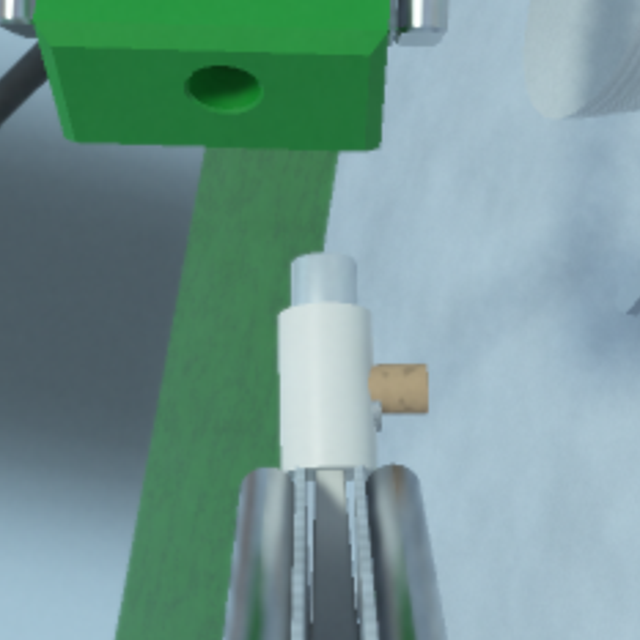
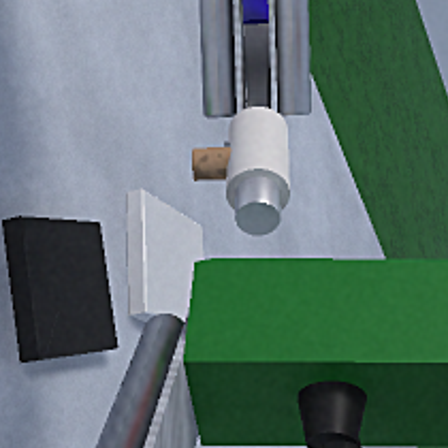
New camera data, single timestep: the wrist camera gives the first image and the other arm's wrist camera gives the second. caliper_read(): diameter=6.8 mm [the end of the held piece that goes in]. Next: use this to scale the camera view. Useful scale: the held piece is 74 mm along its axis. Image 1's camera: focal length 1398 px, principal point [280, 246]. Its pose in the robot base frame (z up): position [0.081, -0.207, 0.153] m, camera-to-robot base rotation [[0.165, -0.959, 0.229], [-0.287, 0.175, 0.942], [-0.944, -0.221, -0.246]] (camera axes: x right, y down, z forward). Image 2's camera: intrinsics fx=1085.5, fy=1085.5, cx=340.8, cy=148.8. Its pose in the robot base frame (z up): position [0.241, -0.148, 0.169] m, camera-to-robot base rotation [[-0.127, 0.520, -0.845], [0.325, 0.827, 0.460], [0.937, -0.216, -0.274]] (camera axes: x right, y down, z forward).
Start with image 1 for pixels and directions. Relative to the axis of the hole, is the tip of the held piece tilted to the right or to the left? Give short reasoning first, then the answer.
Tip at [323, 262]
30 mm back along its center line: [332, 554]
If it were straight, that would be at [311, 539]
The difference has a component of 25.1 px to the right
At about 10.49 px/mm, that's 25.1 / 10.49 = 2.4 mm
Its tail end leans asin(2.4 / 30) = 5° that way, so its tip points to the left
Final answer: left

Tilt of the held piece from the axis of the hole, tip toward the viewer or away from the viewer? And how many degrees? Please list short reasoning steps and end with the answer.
If it were straight, the held piece would be seen about 60° from end-on
It's seen about 72° from end-on
Its tail end leans 72 - 60 = 12° away from the viewer, so its tip points toward the viewer
Final answer: 12 degrees toward

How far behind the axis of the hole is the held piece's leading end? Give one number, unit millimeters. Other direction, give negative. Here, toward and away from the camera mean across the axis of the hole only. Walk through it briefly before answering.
Image 1: tip at [323, 262], hole at [223, 90]
Image 2: tip at [257, 218], hole at [333, 288]
Let g be the gap along the axis, d the offset away from image 1's camera, and s the offset to the right in image 1
s ≈ 11.7 mm
In image 1 it looks 16.8 mm out along the axis: 0.8 g + 0.6 d - 0.03 s = 16.8
In image 2 it looks 10.0 mm out along the axis: 0.83 g - 0.56 d - 0.05 s = 10.0
Solving: g = 16.9 mm, d = 6.1 mm
Final answer: 6.1

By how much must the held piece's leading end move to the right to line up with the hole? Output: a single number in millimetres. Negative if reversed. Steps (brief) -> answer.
Tip at [323, 262], hole at [223, 90]
Gap along the axis ≈ 16.8 mm
Pushed straight in, it lands at [329, 130]
Its miss has a component of 108.1 px to the right
Scale that way ≈ 9.23 px/mm
Offset = 108.1 / 9.23 = 11.7 mm
Final answer: -11.7
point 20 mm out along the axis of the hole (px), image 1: [208, 251]
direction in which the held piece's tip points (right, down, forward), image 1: [-0.02, -0.95, 0.32]
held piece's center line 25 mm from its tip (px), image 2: [258, 121]
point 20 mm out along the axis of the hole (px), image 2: [335, 172]
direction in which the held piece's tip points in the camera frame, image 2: [0.06, 0.59, -0.80]
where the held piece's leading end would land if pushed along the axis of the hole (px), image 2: [250, 316]

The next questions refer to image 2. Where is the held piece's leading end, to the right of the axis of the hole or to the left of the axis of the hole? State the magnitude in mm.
10.9 mm left

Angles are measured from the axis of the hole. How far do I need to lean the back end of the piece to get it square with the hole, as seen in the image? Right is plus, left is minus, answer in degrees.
3°
